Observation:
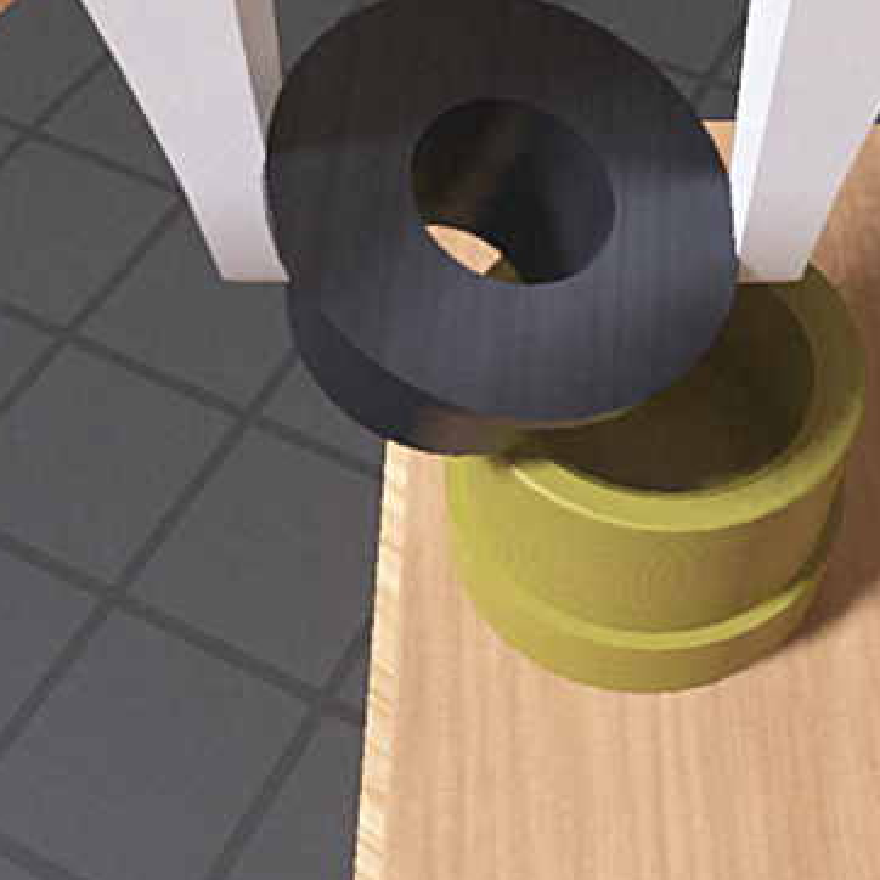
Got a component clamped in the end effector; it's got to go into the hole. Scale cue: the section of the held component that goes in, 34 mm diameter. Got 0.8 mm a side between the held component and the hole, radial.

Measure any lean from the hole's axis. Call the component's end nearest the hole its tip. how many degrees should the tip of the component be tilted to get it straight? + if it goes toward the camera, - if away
+10°
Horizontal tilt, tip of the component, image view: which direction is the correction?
Right
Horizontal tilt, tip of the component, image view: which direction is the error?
Left
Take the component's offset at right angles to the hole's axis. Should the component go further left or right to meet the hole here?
right
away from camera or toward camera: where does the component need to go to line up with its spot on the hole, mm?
away from camera, 3.7 mm
